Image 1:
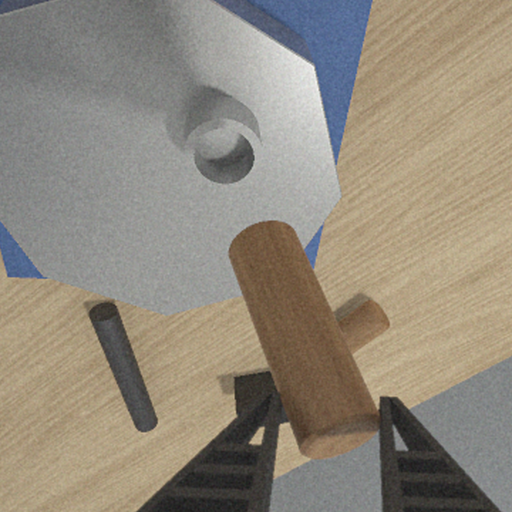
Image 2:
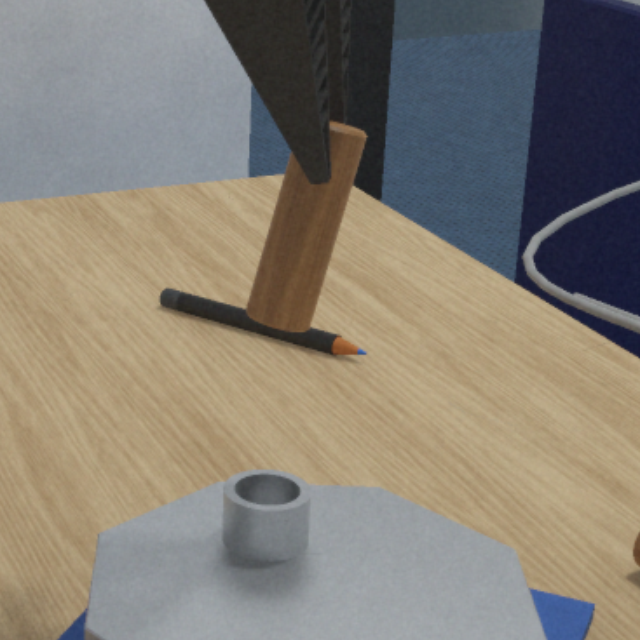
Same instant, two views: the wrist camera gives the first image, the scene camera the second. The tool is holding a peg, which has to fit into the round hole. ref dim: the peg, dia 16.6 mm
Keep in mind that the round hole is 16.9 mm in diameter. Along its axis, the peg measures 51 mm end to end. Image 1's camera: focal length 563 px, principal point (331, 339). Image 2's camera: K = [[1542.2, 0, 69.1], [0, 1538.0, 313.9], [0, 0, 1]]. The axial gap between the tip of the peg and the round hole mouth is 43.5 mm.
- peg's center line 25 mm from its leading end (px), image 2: (304, 227)
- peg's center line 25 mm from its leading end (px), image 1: (297, 329)
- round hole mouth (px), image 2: (267, 489)
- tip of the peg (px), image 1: (262, 244)
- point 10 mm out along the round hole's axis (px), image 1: (225, 175)
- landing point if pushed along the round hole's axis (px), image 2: (269, 476)
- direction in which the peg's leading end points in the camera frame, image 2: [-0.24, 0.94, 0.23]
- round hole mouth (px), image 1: (224, 157)
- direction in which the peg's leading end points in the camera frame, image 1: [-0.36, -0.80, 0.49]

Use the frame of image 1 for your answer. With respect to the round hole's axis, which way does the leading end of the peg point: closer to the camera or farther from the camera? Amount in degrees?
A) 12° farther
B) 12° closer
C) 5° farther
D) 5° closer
B

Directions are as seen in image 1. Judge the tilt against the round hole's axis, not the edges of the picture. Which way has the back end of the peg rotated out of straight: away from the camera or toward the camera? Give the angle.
Away from the camera, 12°

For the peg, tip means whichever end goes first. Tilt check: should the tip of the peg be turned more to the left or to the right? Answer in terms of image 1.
right

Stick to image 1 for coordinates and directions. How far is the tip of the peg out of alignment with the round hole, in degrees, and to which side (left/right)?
12 degrees, left
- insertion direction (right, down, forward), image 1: [-0.17, -0.71, 0.68]
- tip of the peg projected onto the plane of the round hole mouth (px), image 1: (249, 153)
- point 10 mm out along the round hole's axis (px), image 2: (269, 454)
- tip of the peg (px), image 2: (276, 322)
